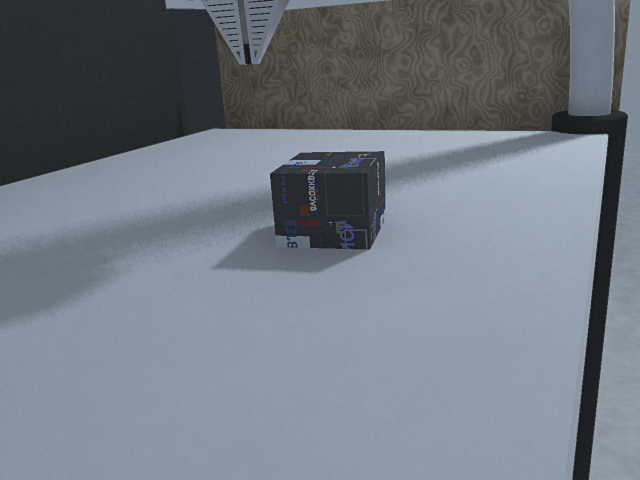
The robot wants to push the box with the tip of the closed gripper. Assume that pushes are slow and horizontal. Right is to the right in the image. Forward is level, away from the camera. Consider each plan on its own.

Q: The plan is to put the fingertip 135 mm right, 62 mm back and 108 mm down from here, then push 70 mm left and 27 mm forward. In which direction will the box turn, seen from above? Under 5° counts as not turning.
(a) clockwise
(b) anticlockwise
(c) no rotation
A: b

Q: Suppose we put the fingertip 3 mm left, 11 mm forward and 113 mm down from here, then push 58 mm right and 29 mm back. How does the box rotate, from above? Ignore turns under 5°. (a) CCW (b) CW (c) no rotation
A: b

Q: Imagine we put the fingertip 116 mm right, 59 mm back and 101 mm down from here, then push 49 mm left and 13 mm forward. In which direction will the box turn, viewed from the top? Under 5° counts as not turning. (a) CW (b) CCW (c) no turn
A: c

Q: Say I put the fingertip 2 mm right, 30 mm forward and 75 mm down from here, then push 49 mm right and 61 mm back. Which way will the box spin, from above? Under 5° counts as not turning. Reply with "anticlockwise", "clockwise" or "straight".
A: clockwise

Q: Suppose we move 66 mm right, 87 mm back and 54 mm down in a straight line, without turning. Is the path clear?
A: Yes.

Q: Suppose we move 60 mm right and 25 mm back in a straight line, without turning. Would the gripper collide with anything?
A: No
